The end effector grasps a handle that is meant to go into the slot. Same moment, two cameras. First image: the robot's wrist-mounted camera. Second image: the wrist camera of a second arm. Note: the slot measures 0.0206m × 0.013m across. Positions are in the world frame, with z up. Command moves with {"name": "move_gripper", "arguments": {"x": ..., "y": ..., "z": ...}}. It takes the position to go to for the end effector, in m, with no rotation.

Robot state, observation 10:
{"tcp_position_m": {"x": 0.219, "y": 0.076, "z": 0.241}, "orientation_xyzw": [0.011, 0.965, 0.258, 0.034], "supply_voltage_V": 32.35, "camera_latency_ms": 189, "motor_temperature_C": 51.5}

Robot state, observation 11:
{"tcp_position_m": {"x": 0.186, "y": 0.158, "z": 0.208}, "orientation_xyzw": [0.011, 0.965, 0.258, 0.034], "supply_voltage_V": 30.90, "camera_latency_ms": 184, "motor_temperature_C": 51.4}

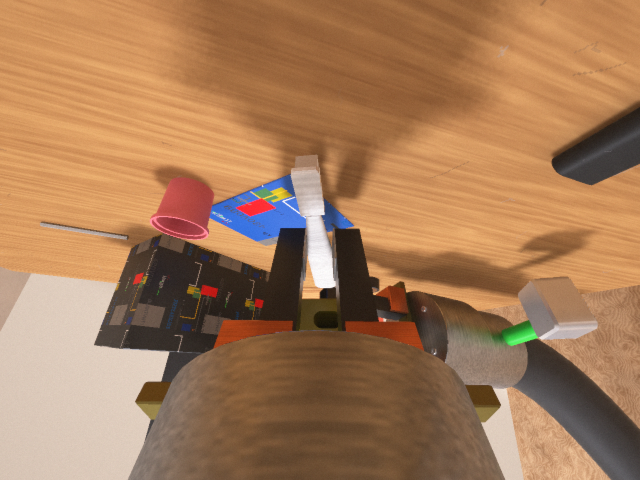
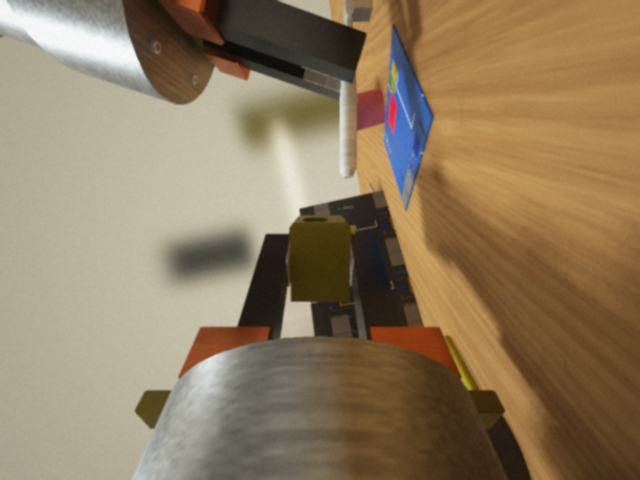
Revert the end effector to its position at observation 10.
{"name": "move_gripper", "arguments": {"x": 0.219, "y": 0.076, "z": 0.241}}

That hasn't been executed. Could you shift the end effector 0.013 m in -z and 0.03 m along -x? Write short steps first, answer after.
Now at {"x": 0.186, "y": 0.158, "z": 0.208}
Move by {"x": -0.030, "y": 0.000, "z": -0.013}
x: 0.186 - 0.030 = 0.156
y: 0.158 + 0.000 = 0.158
z: 0.208 - 0.013 = 0.195
Final answer: {"name": "move_gripper", "arguments": {"x": 0.156, "y": 0.158, "z": 0.195}}
